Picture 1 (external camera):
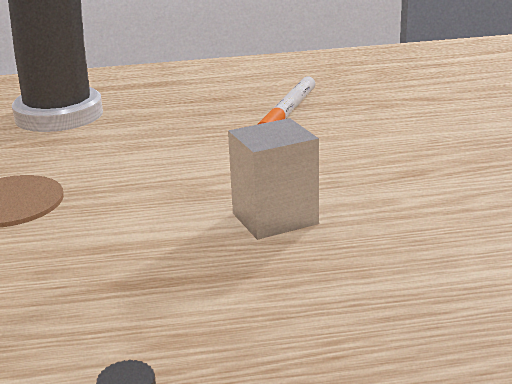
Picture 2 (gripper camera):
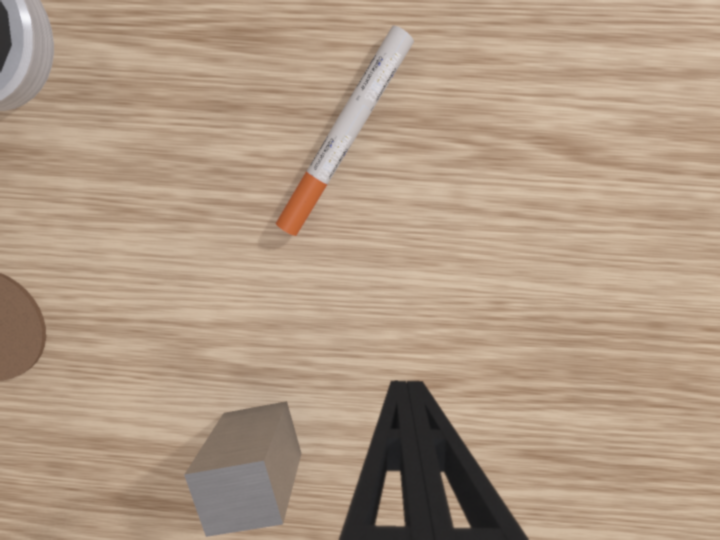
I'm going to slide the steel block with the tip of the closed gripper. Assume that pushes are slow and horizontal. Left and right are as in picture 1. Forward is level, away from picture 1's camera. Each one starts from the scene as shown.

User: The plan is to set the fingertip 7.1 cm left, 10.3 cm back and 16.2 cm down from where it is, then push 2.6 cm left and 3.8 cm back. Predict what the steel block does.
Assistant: It slides, and turns counterclockwise by about 20° (seen from above).

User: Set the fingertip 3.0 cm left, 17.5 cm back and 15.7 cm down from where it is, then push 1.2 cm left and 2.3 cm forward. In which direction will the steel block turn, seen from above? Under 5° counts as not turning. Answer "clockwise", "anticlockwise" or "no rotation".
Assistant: anticlockwise

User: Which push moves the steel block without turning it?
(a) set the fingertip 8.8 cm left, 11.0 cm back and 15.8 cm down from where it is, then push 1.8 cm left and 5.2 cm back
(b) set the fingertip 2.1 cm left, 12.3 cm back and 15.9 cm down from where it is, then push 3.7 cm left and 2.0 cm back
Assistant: (b)

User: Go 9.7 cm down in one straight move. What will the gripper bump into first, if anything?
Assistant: Nothing

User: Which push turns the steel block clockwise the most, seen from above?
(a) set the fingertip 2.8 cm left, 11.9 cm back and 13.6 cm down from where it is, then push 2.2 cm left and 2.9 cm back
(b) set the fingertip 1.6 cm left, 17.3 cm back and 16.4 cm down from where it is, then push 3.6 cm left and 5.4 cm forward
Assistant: (a)

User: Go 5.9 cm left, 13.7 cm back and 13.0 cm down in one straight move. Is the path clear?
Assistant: No
